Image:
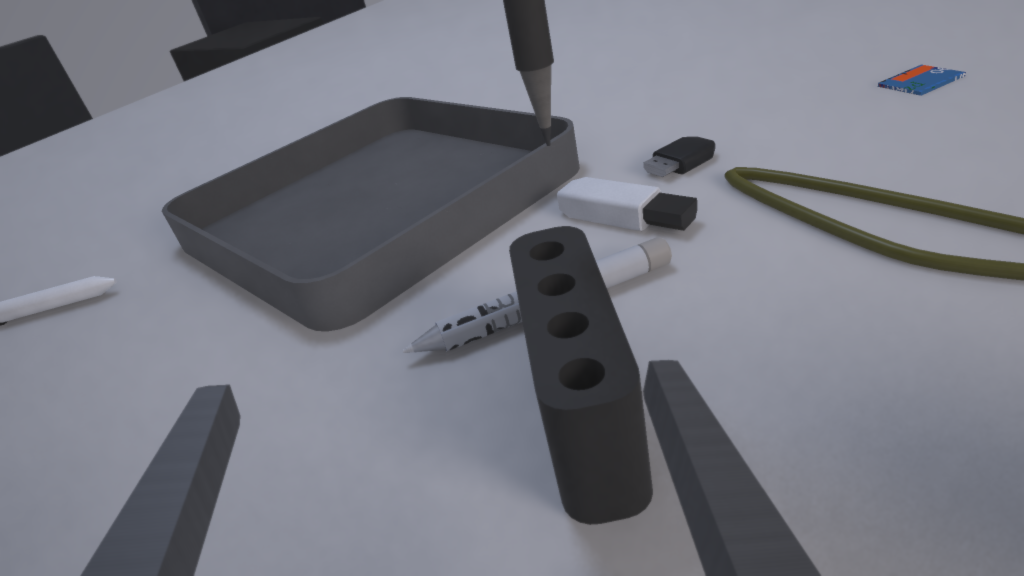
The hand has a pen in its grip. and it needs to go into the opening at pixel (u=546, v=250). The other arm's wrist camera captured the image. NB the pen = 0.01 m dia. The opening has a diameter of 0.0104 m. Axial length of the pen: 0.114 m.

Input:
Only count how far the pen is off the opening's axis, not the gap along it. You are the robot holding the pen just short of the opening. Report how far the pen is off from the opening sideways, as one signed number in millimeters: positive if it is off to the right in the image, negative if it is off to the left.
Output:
+6 mm
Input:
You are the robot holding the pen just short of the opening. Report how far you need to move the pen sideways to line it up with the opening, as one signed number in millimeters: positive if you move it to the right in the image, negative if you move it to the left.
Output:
-6 mm
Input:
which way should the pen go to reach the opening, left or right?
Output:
left
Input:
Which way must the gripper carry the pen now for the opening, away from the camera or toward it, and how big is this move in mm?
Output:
Toward the camera, 7 mm.
